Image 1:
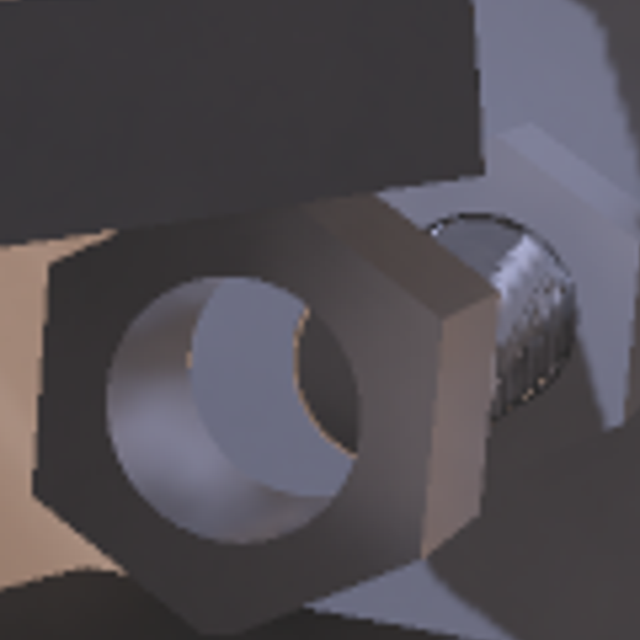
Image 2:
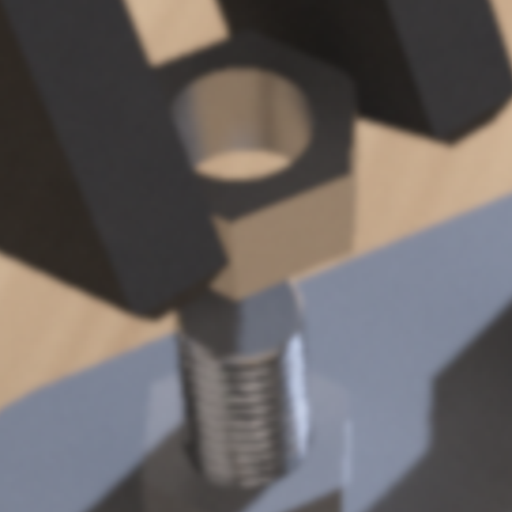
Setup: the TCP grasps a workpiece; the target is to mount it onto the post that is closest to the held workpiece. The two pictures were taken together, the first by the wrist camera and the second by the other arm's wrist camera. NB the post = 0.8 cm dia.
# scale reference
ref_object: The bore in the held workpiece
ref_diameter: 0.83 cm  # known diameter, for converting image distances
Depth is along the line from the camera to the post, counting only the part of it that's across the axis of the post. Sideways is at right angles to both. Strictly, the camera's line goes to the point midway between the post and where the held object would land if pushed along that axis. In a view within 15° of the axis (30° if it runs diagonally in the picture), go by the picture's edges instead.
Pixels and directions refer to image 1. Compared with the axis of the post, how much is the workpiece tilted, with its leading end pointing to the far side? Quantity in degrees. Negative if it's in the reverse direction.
-2
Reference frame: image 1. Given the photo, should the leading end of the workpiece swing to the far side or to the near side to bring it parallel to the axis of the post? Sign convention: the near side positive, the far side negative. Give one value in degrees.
-2
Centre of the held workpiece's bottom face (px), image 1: x=306, y=373
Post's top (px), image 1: x=391, y=365
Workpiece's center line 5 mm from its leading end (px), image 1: x=253, y=399
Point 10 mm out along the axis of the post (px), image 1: x=308, y=415
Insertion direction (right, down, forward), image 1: [0.22, -0.10, 0.97]
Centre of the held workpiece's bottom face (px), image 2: x=246, y=203
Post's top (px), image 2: x=239, y=308
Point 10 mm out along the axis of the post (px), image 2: x=233, y=201
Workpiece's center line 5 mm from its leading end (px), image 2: x=241, y=145
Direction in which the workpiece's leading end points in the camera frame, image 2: [-0.01, 0.63, 0.78]
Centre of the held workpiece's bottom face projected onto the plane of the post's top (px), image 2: x=250, y=294
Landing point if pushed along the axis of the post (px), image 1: x=378, y=333
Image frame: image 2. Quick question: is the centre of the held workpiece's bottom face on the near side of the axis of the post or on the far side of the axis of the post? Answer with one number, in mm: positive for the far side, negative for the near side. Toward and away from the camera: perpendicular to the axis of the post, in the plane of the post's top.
+1
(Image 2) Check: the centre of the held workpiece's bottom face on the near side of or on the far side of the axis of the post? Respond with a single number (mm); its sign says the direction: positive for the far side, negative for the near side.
+1
